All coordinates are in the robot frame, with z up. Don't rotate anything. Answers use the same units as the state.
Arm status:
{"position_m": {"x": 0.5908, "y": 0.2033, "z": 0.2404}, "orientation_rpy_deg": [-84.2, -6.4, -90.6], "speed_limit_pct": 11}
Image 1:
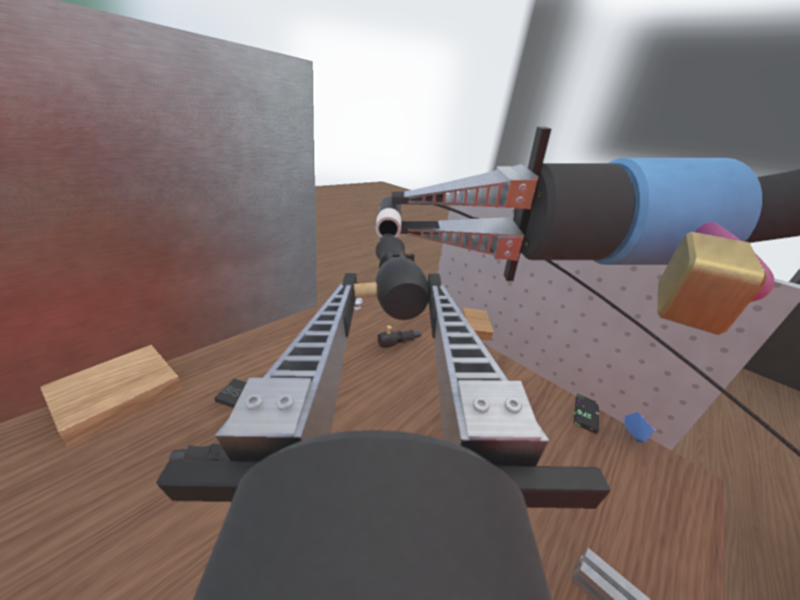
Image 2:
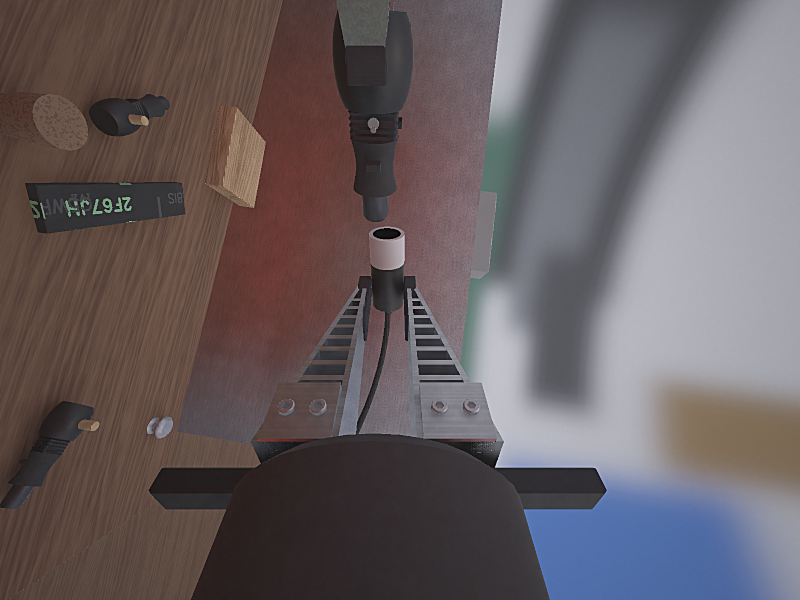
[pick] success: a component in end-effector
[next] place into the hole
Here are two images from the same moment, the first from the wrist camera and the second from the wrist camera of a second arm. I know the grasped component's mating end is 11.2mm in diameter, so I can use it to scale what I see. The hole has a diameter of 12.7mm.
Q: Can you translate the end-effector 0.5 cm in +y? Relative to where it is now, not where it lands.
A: {"x": 0.0000, "y": 0.0050, "z": 0.0000}
